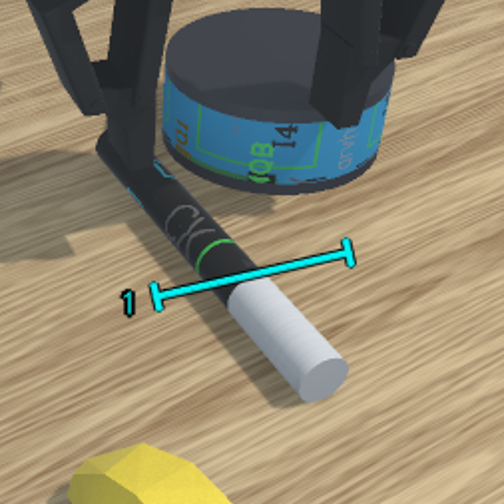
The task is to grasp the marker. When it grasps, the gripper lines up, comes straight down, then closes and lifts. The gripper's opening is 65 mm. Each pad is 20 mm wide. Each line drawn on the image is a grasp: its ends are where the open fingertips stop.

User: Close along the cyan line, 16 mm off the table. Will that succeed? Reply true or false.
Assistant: false
